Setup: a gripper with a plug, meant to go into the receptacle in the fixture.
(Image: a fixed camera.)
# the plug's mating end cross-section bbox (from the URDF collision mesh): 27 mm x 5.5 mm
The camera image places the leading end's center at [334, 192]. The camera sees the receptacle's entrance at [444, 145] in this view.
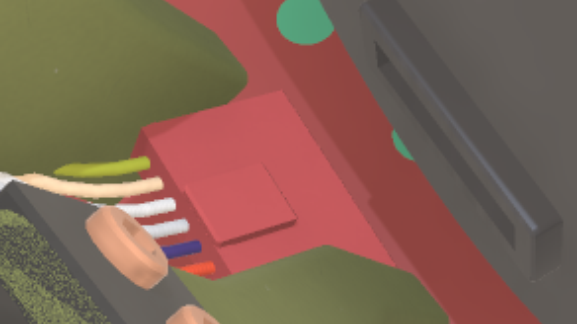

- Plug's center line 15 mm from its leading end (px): [224, 225]
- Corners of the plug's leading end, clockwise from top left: [284, 89], [401, 270], [386, 296], [271, 118]
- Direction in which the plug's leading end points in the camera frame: [0.74, -0.31, 0.59]
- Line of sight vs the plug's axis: 59.4°
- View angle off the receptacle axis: 76.3°
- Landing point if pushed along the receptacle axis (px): [404, 151]
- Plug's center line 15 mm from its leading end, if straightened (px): [223, 257]
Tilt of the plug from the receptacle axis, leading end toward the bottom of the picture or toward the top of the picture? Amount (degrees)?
Down, 11.4°
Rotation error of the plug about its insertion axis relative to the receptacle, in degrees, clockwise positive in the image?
+2.2
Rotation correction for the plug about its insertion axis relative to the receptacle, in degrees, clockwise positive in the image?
-2.2
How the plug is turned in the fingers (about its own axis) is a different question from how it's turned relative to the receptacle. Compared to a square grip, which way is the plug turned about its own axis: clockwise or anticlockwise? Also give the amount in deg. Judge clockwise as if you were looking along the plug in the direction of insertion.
Anticlockwise, 1.3°
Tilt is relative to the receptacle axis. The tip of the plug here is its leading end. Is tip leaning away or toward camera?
away
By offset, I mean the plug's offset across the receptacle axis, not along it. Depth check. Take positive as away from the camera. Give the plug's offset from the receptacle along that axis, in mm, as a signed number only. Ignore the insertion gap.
+18.7
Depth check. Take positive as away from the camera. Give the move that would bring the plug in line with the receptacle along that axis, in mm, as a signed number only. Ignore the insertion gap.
-18.7
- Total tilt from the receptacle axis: 23.7°
